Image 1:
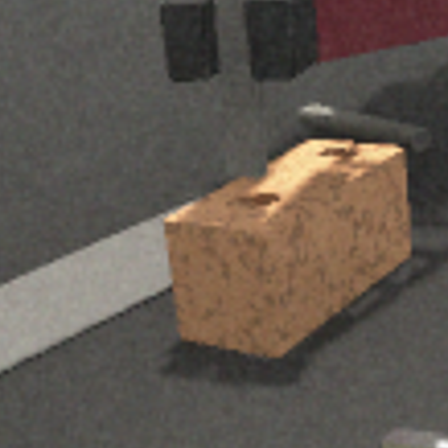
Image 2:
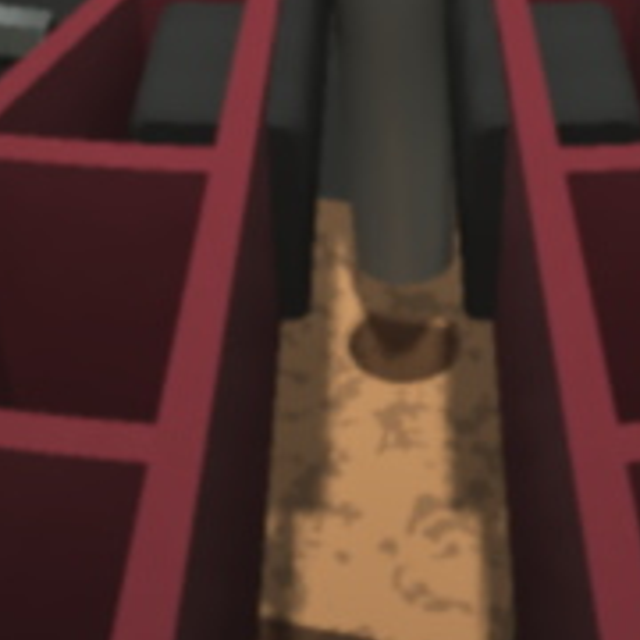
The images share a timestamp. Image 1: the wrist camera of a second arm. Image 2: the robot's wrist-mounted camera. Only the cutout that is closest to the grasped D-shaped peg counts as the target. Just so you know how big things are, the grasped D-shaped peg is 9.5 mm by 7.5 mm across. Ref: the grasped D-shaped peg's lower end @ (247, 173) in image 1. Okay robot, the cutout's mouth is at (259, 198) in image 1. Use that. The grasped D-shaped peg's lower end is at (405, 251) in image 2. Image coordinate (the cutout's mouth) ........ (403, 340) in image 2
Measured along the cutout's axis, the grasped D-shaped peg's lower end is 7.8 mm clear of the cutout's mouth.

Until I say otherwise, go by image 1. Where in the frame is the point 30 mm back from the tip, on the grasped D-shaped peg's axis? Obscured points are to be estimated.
(239, 46)
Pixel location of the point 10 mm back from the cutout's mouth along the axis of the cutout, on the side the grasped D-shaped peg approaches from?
(255, 158)
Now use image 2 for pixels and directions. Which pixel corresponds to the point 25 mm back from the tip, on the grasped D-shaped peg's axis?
(391, 38)
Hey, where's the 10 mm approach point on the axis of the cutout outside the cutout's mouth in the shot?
(404, 268)
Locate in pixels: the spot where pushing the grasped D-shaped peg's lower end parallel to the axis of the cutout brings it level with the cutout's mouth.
(405, 307)
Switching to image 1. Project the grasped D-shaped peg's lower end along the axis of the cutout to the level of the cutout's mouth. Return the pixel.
(251, 205)
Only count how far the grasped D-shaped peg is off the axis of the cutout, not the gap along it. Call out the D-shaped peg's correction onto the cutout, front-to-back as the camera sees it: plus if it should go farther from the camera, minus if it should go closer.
+4.2 mm
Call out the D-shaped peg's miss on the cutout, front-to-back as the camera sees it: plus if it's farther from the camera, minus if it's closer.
-4.2 mm
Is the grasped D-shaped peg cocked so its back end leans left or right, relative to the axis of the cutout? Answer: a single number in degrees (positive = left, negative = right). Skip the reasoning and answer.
-2
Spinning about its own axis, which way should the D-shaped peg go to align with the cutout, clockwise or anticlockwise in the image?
It should go clockwise.
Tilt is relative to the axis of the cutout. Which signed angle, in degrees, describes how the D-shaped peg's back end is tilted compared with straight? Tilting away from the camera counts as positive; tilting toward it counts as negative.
-2°
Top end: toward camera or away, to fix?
away
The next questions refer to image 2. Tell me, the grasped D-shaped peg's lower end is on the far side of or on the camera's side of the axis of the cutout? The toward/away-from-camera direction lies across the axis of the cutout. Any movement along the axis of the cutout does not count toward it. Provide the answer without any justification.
Far side
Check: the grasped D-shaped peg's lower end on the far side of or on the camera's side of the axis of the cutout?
Far side
